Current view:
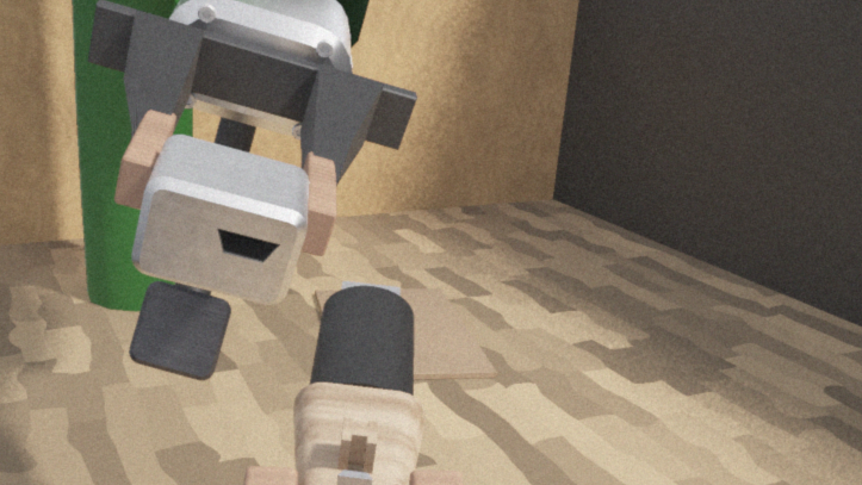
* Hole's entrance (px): (245,247)
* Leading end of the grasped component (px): (370,292)
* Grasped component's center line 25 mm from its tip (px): (363,367)
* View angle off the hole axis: 29°
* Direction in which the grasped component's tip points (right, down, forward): [0.09, -0.52, 0.85]
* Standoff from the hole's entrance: 5.0 mm
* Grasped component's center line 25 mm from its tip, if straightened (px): (376,371)
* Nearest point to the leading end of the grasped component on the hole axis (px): (243,260)
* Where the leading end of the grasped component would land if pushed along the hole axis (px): (369,279)
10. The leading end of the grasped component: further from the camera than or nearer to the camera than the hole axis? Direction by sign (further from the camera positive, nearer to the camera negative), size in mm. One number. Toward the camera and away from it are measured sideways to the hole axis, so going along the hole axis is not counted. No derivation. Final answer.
6.0
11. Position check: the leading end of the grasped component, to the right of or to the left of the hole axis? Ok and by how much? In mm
23.6 mm right
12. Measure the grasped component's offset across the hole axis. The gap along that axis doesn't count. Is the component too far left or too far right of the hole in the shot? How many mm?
Right, 23.6 mm
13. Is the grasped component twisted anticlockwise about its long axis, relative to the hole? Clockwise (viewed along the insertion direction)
Yes
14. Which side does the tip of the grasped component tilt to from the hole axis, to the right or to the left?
Right
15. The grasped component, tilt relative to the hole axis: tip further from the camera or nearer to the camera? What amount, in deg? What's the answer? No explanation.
1° further
